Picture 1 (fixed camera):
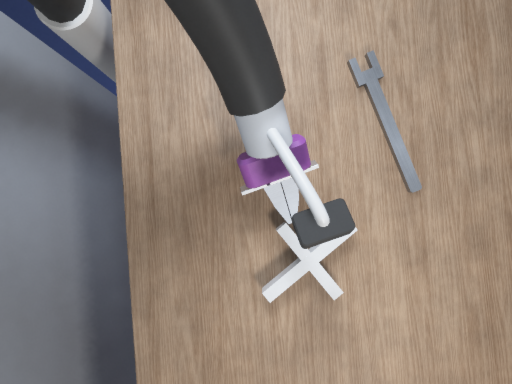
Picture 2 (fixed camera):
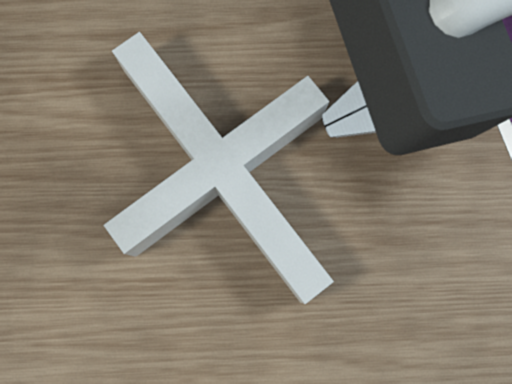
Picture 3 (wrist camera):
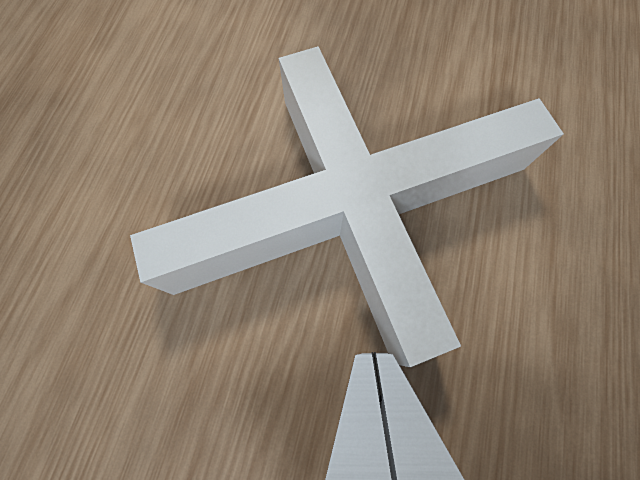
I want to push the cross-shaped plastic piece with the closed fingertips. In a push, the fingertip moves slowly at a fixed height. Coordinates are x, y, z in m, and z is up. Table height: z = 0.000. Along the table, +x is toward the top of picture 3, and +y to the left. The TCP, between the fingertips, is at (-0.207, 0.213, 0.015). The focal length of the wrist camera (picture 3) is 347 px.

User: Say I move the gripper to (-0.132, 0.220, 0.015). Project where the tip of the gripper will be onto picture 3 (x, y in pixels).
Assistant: (349, 169)

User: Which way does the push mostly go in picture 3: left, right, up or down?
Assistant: up

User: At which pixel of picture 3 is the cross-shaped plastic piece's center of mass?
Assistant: (353, 198)

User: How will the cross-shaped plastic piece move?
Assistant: It slides along with almost no turn.
